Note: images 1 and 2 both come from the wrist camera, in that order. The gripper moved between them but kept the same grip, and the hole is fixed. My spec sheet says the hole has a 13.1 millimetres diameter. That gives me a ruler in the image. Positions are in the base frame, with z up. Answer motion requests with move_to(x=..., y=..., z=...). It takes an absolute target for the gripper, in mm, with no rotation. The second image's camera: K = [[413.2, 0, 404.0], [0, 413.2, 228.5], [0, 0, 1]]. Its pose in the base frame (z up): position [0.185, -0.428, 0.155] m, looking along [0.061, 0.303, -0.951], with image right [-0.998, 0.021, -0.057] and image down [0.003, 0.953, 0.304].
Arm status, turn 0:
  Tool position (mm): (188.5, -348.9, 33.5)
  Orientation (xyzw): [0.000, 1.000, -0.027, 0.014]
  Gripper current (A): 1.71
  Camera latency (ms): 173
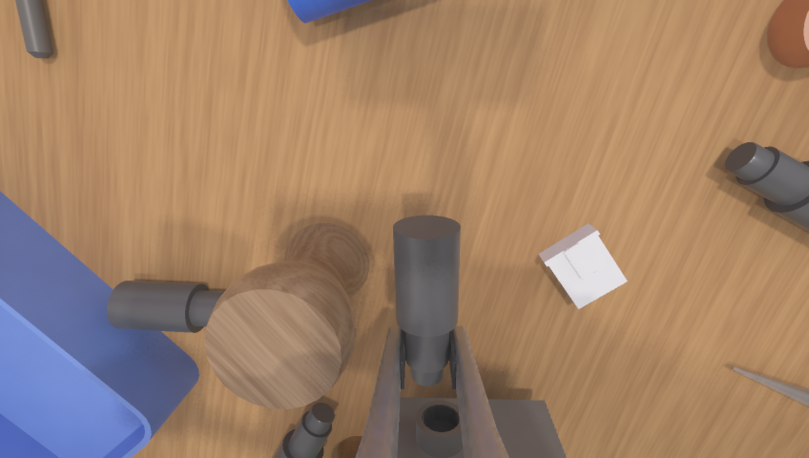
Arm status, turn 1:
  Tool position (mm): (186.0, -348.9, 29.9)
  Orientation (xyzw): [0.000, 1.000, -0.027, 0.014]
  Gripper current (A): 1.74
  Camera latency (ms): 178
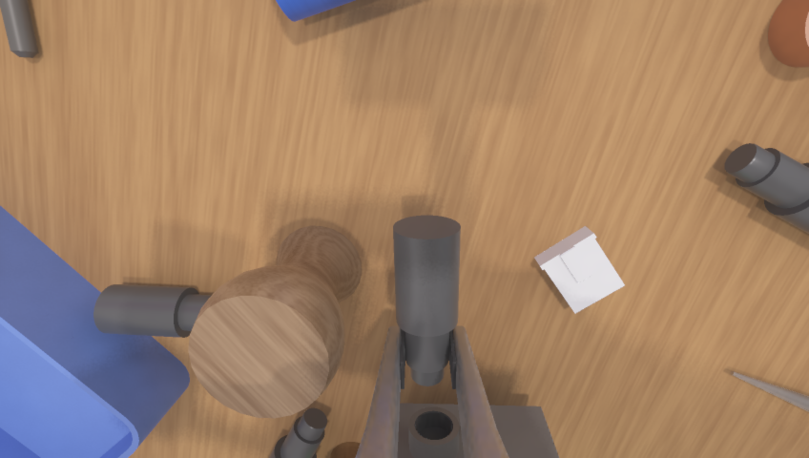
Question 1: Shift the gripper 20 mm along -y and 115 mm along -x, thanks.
move_to(x=71.0, y=-368.9, z=29.9)

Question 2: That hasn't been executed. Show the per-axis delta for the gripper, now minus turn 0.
(-2.5, 0.0, -3.6)
